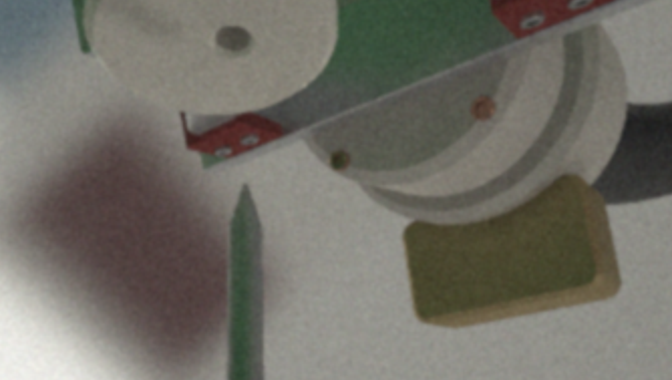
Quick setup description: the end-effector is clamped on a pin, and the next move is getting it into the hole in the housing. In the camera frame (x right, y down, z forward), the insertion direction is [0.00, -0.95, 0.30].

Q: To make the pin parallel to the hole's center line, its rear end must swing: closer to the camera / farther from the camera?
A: Farther

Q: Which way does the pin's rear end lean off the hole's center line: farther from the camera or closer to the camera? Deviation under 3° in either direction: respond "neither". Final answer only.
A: Closer

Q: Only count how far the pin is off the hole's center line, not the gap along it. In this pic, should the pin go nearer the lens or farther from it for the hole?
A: Nearer

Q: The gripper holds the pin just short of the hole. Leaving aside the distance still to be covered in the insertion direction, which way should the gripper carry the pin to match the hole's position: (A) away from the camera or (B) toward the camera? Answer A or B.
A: B

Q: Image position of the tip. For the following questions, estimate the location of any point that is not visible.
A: [245, 184]

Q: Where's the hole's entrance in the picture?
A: [232, 42]

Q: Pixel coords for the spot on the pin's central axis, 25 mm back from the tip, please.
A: [245, 355]

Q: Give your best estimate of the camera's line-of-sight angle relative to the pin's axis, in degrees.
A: 56.7°

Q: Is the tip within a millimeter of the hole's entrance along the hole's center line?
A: No

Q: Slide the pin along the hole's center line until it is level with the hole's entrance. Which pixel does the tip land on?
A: [246, 66]

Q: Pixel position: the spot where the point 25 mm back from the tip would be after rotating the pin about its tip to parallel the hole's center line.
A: [244, 360]

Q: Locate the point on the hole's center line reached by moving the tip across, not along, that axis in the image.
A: [231, 166]
